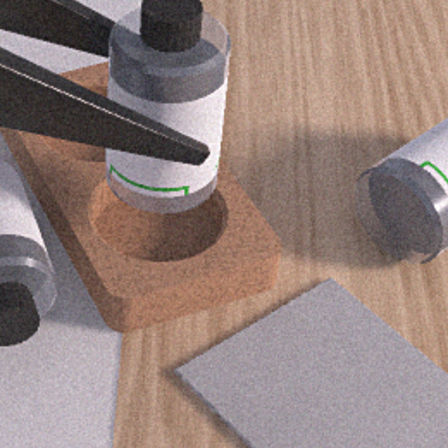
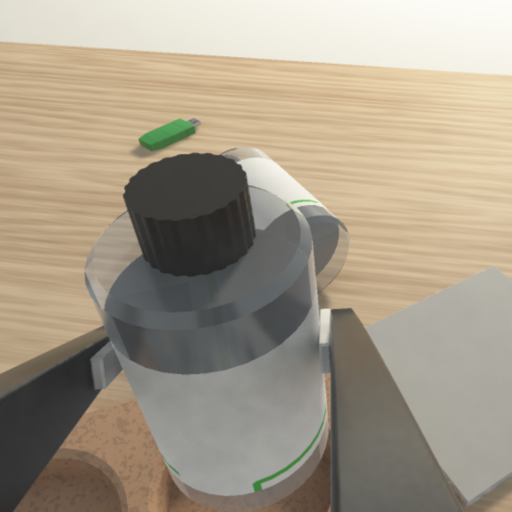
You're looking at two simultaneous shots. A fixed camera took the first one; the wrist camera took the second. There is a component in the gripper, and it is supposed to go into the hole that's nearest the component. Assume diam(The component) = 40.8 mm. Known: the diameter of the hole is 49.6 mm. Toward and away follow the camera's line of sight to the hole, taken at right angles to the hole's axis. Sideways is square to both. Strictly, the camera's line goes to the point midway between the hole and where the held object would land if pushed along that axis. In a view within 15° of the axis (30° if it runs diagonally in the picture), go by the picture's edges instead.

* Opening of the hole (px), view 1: (157, 211)
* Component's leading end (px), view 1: (160, 178)
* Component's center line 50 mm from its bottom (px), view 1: (167, 72)
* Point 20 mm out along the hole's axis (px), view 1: (160, 172)
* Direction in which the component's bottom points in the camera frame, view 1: [0.03, 0.76, 0.65]
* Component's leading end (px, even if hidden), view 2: (249, 436)
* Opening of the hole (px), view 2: (247, 475)
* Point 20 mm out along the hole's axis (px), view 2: (236, 436)
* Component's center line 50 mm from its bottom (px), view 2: (215, 300)
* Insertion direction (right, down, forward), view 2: [0.00, 0.76, 0.65]
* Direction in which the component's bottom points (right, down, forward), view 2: [0.00, 0.76, 0.65]
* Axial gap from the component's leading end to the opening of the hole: 0.020 m
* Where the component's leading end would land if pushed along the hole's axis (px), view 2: (259, 476)
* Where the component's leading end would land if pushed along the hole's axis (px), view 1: (158, 217)
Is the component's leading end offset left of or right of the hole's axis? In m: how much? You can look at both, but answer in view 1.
0.000 m
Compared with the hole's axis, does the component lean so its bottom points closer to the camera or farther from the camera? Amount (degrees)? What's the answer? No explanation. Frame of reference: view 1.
0°
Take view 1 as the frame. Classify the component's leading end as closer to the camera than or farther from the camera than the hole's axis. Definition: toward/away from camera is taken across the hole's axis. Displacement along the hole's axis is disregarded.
Closer
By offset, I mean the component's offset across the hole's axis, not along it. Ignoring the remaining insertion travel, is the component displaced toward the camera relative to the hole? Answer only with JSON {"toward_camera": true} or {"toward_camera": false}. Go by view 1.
{"toward_camera": true}
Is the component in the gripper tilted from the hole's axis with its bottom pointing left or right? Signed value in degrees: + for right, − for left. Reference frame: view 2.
0
